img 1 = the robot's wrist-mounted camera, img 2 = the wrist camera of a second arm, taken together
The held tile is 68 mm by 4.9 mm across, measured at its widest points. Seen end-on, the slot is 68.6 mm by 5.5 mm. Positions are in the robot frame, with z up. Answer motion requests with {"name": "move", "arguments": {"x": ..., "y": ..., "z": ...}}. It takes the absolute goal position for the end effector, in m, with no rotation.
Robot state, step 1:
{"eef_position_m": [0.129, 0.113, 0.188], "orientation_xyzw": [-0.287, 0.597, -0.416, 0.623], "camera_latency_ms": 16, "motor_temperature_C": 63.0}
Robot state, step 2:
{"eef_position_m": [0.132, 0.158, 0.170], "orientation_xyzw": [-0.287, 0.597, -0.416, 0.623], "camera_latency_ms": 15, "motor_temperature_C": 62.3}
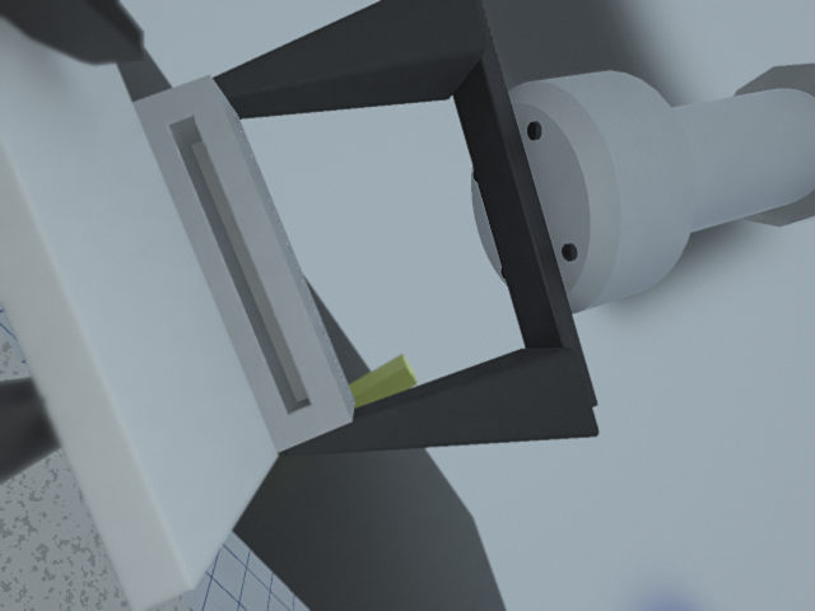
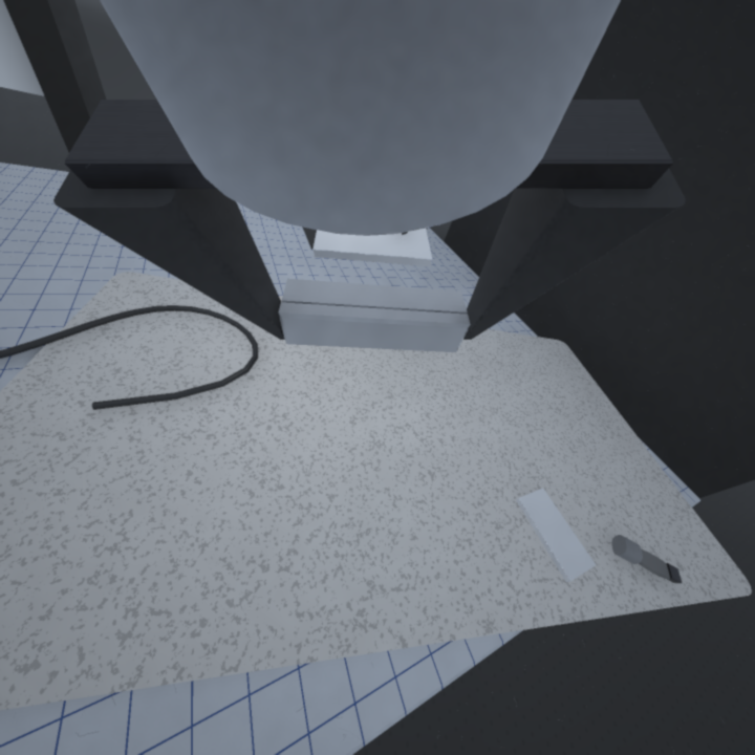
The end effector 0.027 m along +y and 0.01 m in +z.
{"name": "move", "arguments": {"x": 0.132, "y": 0.185, "z": 0.180}}
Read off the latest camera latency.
15 ms
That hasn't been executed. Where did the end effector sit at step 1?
[0.129, 0.113, 0.188]
